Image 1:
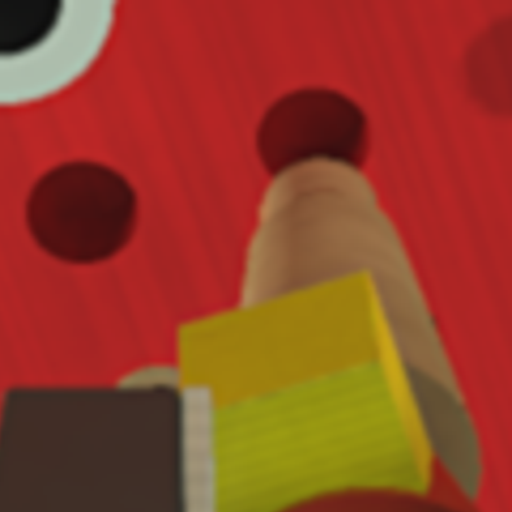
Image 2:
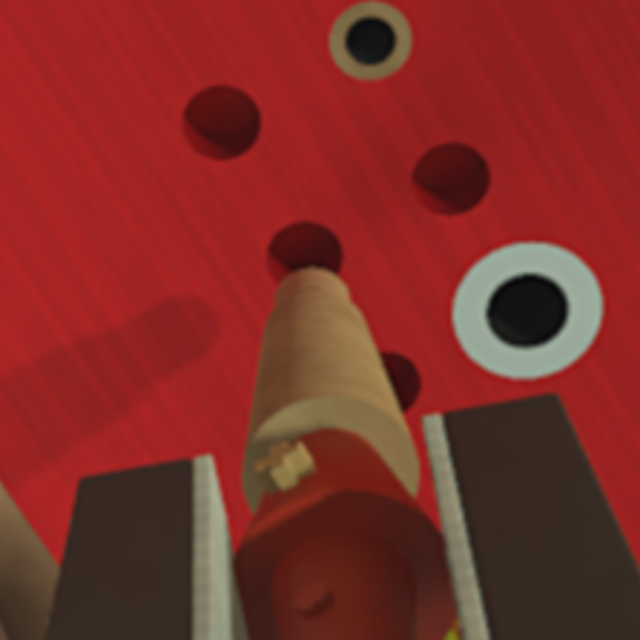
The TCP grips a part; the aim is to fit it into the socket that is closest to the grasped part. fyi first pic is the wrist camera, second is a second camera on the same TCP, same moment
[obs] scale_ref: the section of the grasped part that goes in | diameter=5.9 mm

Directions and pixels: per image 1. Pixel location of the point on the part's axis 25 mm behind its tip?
(347, 448)

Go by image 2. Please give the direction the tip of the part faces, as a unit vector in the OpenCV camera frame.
[0.00, -0.39, 0.92]

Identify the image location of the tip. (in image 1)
(319, 210)

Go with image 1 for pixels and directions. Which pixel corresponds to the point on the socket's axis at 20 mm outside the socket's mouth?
(333, 306)

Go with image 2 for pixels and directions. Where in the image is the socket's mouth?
(304, 257)

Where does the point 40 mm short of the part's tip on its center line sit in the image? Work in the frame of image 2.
(342, 582)

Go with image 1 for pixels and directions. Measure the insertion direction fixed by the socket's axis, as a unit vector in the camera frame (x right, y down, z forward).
[0.00, -0.39, 0.92]

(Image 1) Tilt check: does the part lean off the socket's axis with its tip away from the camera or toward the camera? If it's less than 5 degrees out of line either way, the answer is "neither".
neither

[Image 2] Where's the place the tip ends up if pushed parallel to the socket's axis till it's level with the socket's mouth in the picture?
(305, 256)

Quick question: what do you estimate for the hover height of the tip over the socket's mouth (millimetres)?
8.9 mm

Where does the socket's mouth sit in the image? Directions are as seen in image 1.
(313, 140)

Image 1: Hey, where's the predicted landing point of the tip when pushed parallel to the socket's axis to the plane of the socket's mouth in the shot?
(311, 141)

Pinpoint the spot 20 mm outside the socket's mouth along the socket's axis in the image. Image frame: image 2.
(316, 368)

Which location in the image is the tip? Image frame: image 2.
(311, 302)
